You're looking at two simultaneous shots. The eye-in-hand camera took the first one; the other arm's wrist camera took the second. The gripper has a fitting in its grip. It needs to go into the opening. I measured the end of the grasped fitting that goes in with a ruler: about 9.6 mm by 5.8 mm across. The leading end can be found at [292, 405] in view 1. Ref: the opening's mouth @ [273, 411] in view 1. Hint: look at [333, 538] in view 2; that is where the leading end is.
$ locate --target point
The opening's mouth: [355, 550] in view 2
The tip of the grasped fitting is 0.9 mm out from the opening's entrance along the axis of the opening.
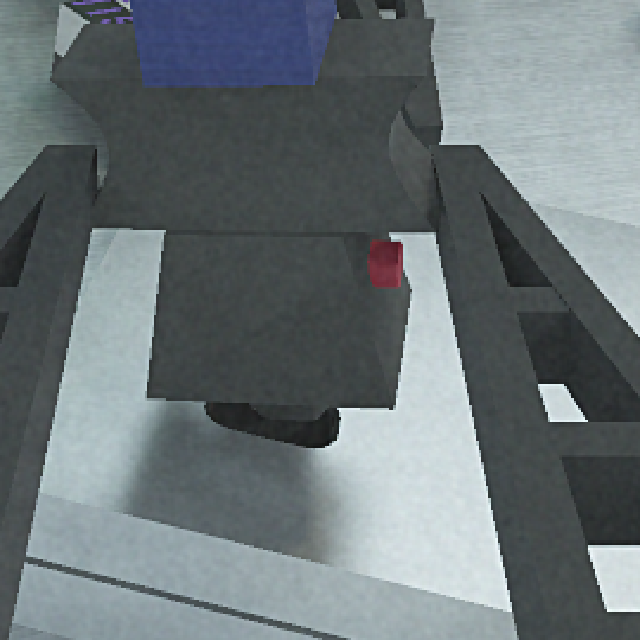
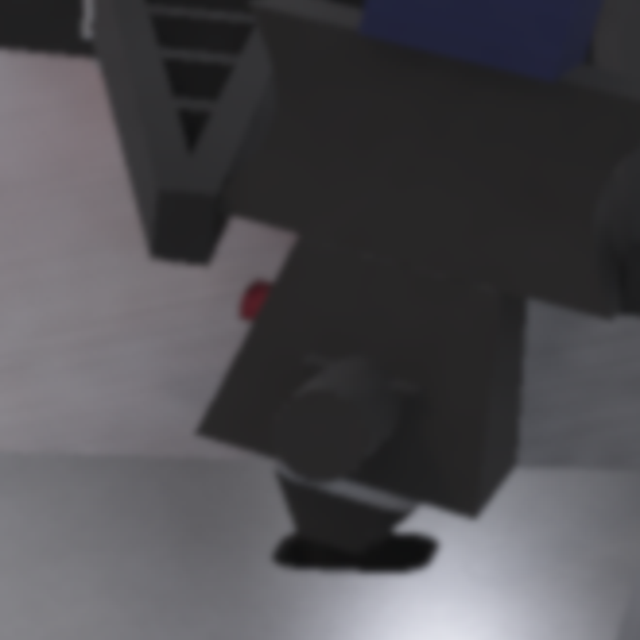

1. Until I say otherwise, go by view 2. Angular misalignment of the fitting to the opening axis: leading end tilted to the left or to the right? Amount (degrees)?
17° left
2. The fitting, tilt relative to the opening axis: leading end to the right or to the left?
Left
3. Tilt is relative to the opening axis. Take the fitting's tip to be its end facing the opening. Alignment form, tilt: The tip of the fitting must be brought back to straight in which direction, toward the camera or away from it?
The tip must be brought back 3° away from the camera.
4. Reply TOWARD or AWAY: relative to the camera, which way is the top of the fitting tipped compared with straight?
AWAY
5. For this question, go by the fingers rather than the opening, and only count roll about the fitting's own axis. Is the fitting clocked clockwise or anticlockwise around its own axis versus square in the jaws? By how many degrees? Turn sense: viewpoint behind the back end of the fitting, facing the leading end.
11° clockwise
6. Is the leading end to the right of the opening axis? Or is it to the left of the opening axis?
Left
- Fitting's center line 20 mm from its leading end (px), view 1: [263, 189]
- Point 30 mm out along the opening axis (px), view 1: [344, 63]
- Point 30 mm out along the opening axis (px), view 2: [341, 87]
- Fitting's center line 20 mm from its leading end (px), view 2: [418, 240]
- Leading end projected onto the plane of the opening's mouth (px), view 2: [334, 550]
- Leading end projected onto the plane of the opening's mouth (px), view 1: [290, 415]
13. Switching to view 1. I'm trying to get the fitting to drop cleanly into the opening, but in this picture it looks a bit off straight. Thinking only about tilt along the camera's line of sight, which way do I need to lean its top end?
Away from the camera
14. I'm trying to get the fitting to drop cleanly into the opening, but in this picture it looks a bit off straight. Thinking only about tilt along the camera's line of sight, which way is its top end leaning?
Toward the camera
